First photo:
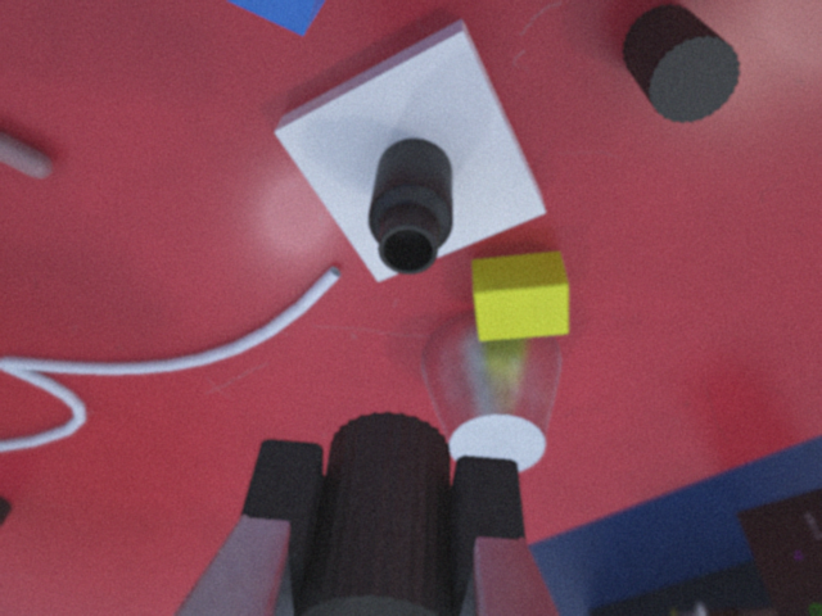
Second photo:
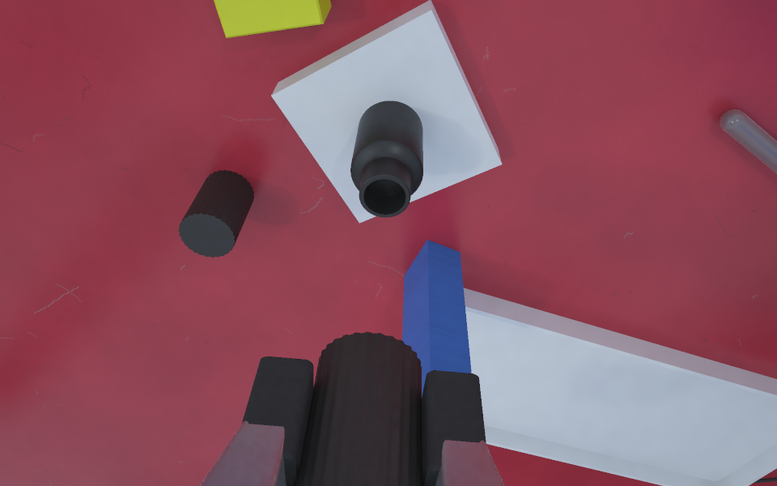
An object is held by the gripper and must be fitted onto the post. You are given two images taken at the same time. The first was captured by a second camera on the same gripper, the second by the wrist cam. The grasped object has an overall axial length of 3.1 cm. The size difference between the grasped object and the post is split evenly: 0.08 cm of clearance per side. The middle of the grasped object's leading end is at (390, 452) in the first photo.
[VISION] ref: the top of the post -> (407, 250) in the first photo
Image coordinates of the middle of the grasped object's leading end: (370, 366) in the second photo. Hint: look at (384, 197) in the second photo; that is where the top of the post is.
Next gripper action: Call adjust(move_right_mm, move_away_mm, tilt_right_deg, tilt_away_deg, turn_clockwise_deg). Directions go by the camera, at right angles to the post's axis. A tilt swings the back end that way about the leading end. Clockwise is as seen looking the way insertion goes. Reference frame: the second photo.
adjust(0.0, 0.4, 0, 0, 0)
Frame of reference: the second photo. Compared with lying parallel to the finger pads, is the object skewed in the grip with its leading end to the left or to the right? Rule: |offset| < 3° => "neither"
neither
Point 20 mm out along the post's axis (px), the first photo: (403, 299)
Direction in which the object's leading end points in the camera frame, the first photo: [0.04, -0.63, 0.78]
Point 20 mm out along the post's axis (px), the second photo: (381, 238)
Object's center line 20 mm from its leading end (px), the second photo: (362, 457)
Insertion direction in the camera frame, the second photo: [0.04, -0.63, 0.78]
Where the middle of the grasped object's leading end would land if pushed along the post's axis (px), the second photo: (384, 196)
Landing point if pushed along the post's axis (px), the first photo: (407, 252)
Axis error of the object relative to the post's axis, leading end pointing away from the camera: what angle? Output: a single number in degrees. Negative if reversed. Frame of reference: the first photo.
0
